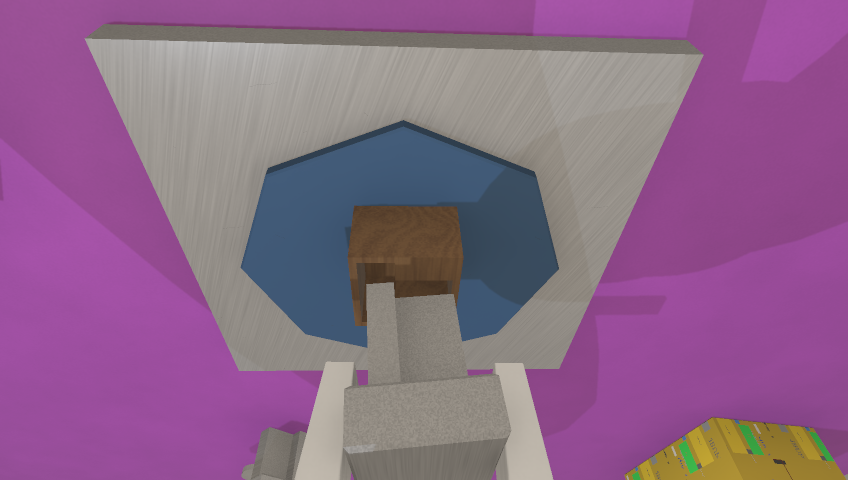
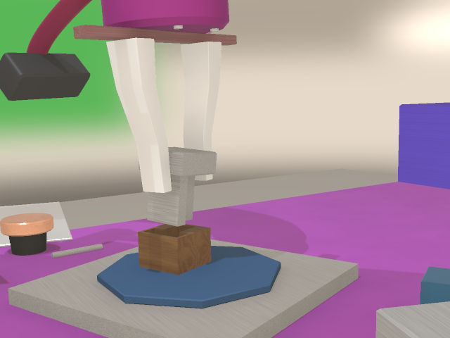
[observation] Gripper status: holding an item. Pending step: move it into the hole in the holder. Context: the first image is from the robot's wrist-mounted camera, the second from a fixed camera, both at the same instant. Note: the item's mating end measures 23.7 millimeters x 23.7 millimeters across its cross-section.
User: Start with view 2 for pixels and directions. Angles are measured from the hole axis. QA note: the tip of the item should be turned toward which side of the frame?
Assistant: Right
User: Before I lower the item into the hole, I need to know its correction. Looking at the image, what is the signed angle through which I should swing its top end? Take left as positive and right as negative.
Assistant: 5°
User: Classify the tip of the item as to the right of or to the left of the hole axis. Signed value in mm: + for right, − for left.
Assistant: 0.3
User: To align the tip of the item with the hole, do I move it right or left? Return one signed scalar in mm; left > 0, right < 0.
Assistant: 0.3
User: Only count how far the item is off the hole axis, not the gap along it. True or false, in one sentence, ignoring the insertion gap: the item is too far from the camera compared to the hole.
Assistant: True, it is too far from the camera.
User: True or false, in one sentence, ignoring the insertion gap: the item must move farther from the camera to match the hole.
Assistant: False, it must not move farther from the camera.
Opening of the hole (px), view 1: (405, 294)
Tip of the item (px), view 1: (411, 306)
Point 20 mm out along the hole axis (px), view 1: (405, 353)
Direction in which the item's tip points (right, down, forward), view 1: [-0.10, -0.73, 0.67]
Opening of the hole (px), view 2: (174, 229)
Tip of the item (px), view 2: (174, 220)
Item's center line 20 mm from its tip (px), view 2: (176, 188)
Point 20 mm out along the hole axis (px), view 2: (173, 197)
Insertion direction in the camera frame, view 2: [0.02, 0.99, 0.14]
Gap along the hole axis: 5.2 mm
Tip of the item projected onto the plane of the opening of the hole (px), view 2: (174, 228)
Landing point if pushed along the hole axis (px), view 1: (411, 292)
